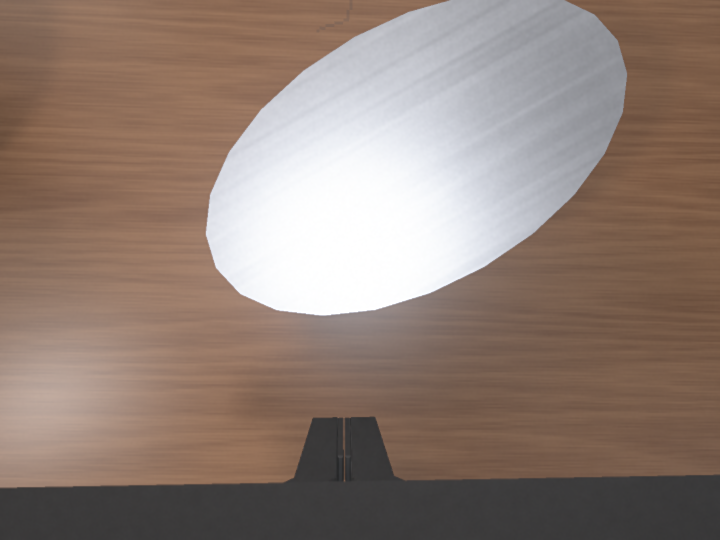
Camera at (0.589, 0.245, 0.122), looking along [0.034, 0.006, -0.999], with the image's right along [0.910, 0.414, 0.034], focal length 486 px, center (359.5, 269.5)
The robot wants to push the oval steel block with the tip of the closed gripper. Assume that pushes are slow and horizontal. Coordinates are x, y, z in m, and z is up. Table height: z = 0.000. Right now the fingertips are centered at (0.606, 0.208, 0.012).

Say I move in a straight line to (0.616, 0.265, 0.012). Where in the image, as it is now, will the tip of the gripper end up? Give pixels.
(488, 234)

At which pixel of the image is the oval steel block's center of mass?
(405, 173)

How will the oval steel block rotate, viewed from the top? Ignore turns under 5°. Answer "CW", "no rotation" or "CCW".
CCW
